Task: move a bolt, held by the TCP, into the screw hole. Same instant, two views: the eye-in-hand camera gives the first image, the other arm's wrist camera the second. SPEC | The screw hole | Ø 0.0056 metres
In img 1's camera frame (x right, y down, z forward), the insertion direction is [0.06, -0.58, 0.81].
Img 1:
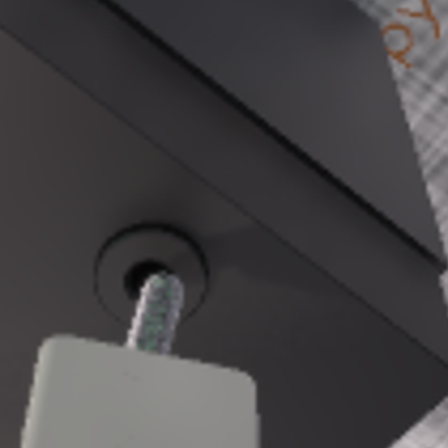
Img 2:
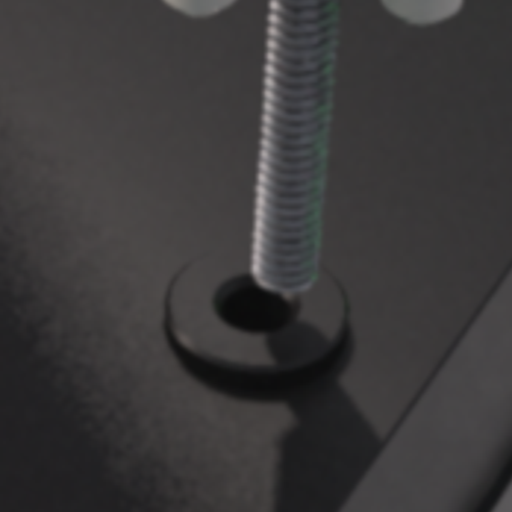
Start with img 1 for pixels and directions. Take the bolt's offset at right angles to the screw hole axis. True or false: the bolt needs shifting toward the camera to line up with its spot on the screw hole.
False
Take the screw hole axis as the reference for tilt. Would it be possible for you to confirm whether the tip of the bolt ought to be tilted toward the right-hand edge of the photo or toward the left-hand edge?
It ought to be tilted toward the left-hand edge.
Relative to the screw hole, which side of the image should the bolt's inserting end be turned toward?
Left
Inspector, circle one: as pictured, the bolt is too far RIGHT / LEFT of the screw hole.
Right
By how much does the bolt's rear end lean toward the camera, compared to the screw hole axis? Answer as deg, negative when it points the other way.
1
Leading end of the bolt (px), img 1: (164, 289)
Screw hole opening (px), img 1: (150, 282)
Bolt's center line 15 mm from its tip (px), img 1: (147, 348)
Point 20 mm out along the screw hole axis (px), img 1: (144, 365)
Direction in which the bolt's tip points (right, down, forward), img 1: [0.17, -0.55, 0.82]
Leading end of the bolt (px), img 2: (284, 275)
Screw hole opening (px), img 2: (256, 303)
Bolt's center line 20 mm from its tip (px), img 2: (300, 58)
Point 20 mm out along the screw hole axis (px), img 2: (268, 110)
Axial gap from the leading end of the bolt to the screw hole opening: 4.6 mm
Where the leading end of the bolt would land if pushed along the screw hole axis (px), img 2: (281, 317)
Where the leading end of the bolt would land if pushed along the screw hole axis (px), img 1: (165, 271)
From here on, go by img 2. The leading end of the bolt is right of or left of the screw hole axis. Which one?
Right
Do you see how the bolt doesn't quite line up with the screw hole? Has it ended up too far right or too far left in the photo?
It's ended up too far right.
